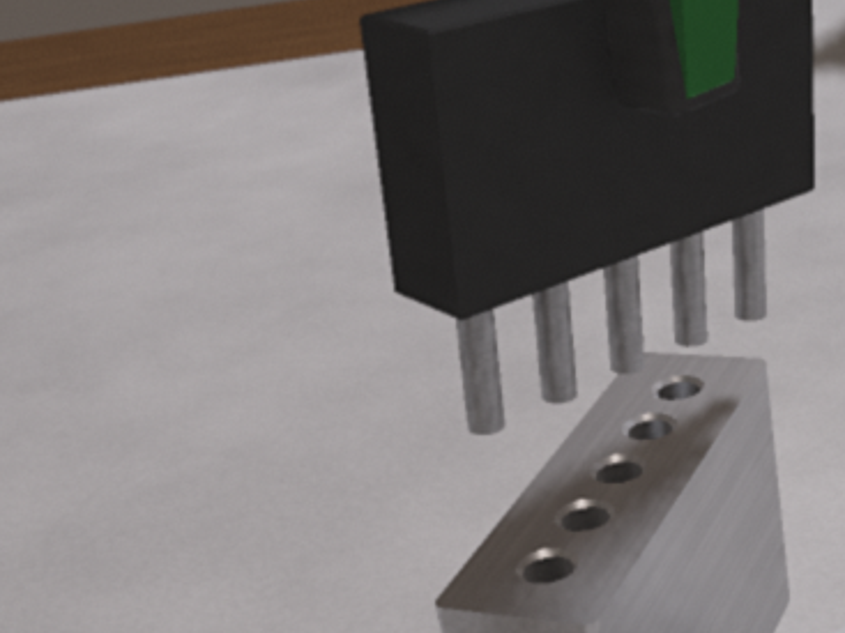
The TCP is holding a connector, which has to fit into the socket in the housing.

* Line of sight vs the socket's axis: 60.7°
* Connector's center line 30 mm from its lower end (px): (605, 38)
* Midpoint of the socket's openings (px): (618, 468)
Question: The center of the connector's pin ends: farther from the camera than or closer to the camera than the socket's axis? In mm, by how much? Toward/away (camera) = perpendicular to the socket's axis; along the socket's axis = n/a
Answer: Farther, 3.7 mm
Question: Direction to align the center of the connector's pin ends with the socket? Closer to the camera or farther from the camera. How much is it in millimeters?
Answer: Closer, 3.7 mm
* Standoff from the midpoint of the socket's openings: 8.2 mm
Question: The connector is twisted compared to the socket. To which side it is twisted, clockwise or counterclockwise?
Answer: Clockwise
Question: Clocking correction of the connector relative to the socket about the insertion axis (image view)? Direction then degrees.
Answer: CCW 26.7 deg
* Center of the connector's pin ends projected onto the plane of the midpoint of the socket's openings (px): (638, 445)
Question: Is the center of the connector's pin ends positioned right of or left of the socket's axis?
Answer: Right
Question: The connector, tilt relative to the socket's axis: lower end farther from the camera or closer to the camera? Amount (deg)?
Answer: Closer, 1.3°
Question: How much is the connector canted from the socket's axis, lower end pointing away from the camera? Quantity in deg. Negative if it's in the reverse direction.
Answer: -1.3
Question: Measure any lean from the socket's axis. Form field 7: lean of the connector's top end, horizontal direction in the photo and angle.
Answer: Right, 4.1°
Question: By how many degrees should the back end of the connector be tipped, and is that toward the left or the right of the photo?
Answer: 4.1°, toward the left.
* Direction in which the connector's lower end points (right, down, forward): [0.04, 0.90, 0.42]
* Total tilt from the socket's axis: 4.3°
